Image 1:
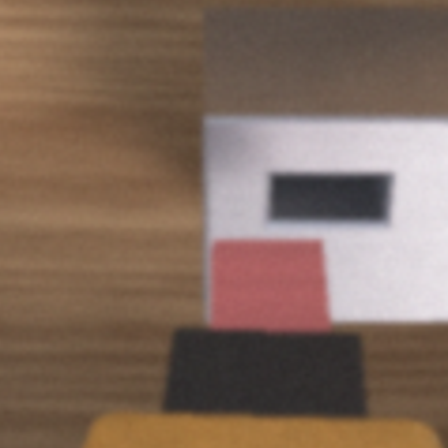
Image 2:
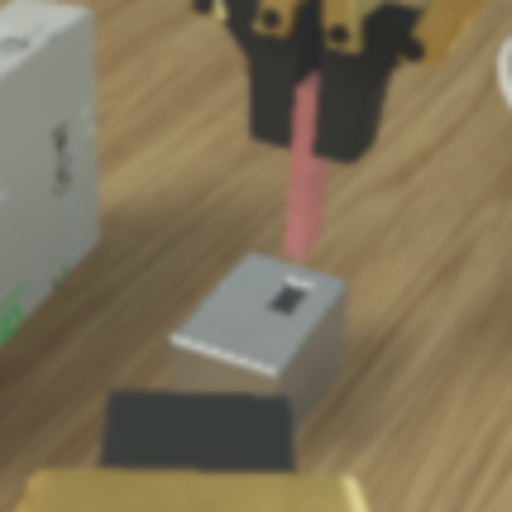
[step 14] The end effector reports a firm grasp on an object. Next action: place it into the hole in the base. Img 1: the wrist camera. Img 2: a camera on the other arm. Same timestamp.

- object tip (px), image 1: (267, 257)
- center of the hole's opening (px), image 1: (329, 200)
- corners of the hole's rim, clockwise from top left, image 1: (270, 176), (389, 176), (385, 224), (269, 225)
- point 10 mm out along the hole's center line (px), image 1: (337, 260)
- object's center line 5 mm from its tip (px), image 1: (268, 290)
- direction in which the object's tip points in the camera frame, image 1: [-0.05, -0.55, 0.83]
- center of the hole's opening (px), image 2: (288, 296)
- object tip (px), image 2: (302, 246)
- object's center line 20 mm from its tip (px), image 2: (309, 165)
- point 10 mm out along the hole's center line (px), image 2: (290, 258)
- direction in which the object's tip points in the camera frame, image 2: [-0.05, 0.82, 0.57]
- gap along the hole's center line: 9.3 mm
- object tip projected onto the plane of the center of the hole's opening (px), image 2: (300, 281)
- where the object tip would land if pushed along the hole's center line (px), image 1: (262, 202)
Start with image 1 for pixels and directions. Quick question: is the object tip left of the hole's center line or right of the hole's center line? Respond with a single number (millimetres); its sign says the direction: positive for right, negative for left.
-6.4
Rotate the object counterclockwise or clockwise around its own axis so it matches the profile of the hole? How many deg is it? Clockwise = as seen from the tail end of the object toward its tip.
0°
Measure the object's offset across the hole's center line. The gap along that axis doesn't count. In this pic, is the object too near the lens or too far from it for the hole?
Too near
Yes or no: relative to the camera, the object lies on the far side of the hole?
No
